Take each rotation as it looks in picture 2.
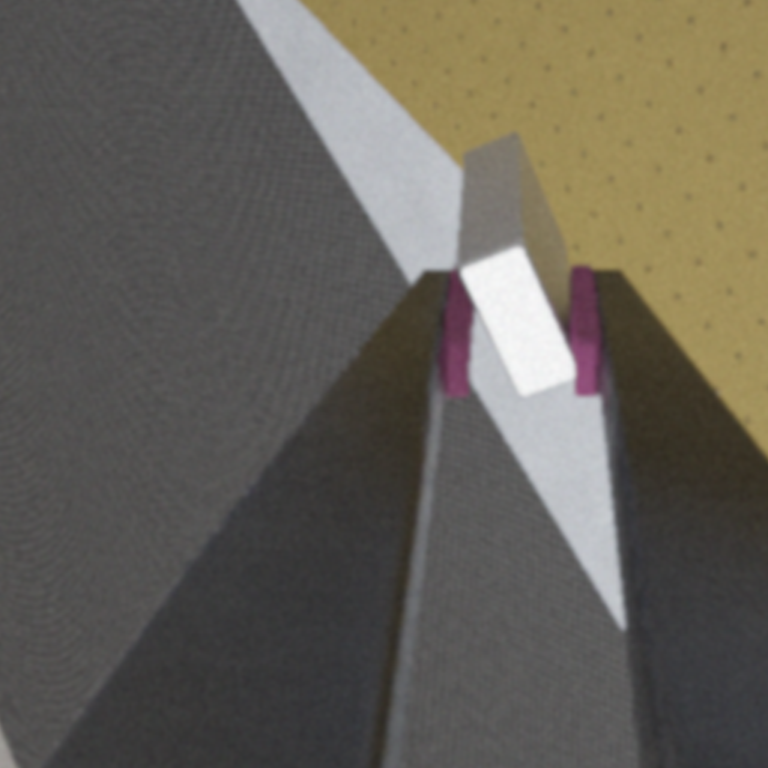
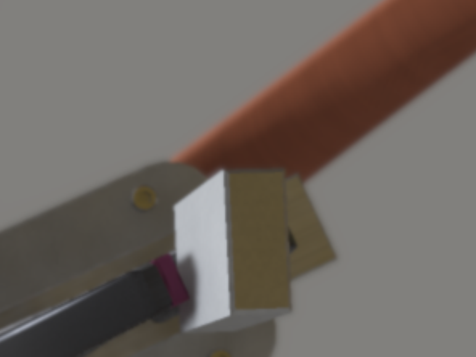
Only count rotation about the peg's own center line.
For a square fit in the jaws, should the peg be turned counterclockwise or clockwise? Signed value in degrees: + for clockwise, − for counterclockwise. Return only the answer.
-22.8
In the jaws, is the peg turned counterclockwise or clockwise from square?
clockwise
